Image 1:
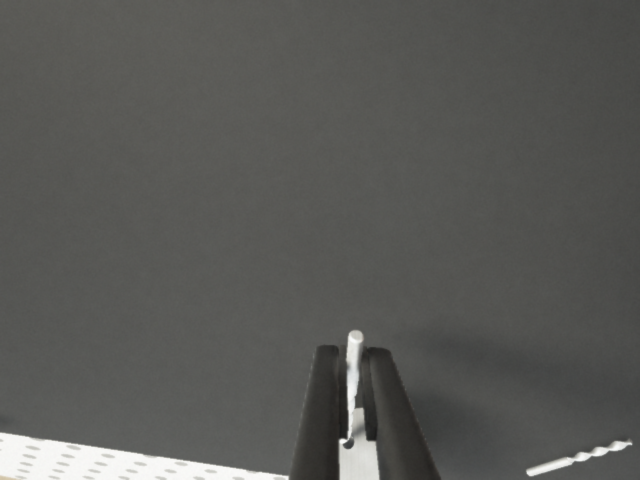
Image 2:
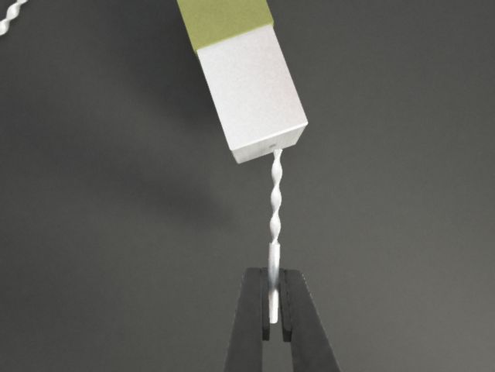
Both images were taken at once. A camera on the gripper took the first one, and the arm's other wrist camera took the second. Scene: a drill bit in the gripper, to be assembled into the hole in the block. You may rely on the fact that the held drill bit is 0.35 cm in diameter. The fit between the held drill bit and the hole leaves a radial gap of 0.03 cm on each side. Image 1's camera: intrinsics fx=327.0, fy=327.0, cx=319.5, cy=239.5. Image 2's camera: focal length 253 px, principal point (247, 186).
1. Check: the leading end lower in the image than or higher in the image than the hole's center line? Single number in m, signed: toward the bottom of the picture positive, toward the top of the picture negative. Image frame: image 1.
-0.0002
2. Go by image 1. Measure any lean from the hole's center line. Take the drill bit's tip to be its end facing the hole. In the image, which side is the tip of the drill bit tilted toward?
Left
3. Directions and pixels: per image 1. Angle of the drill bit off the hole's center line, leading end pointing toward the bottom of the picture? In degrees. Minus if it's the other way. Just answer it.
1
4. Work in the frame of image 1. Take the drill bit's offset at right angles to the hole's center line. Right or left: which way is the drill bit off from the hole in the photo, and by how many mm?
Left, 0.6 mm
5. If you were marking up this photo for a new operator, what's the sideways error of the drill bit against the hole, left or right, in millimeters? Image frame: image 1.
Left, 0.6 mm
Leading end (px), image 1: (344, 439)
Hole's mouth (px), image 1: (348, 442)
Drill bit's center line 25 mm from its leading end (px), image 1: (349, 402)
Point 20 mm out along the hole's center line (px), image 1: (327, 417)
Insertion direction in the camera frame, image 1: [0.36, 0.73, 0.58]
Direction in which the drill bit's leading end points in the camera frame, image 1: [0.00, 0.80, 0.60]
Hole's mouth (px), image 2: (273, 145)
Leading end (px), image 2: (277, 149)
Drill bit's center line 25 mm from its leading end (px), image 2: (275, 225)
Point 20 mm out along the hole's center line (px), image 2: (294, 202)
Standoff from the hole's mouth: 0.0018 m
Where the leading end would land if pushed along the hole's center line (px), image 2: (275, 144)
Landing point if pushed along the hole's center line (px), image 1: (346, 441)
